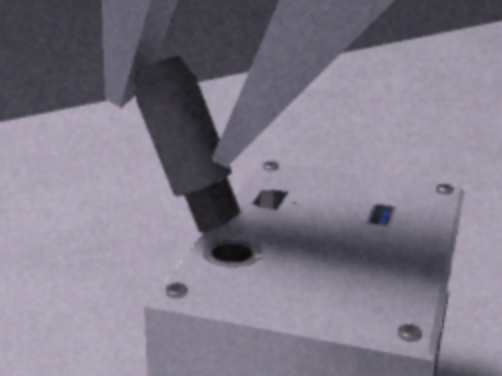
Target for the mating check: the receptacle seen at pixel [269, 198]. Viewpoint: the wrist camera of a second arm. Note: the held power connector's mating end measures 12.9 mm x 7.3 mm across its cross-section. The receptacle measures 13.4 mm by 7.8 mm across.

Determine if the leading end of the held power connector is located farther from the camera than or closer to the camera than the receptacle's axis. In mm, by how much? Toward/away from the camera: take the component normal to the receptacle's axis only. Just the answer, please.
Closer, 30.7 mm
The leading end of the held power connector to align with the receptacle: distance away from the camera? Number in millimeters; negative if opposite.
30.7
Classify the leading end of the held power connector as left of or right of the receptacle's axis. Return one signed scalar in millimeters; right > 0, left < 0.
-12.9
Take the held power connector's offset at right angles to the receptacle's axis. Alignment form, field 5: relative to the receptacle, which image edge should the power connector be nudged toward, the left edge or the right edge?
Right edge
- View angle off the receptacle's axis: 65.8°
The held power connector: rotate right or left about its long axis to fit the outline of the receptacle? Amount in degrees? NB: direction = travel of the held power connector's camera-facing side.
Right, 2.0°
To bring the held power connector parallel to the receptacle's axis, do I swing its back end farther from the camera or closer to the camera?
Closer
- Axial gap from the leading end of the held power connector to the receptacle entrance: 6.9 mm
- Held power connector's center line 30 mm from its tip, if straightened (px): [219, 102]
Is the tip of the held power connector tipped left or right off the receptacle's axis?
Right
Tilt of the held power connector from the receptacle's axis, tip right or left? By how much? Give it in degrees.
Right, 22.1°
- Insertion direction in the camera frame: [-0.01, 0.87, 0.50]
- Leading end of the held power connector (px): [219, 224]
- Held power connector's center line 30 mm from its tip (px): [172, 104]
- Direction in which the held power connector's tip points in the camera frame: [0.36, 0.91, 0.20]
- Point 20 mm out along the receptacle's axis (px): [272, 129]
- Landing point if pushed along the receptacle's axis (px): [219, 249]
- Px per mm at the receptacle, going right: 3.6
